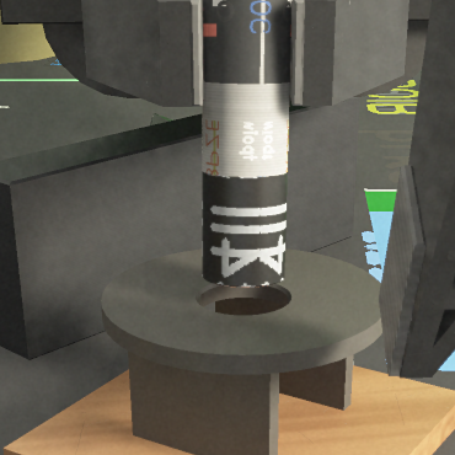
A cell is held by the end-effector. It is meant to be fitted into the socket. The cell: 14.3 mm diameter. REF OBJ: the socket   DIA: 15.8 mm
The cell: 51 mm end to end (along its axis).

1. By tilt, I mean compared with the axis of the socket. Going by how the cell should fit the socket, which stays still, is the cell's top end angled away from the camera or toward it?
The top end is angled 8 degrees away from the camera.
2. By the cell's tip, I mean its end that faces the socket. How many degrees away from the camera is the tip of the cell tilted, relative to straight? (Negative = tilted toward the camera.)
-8°
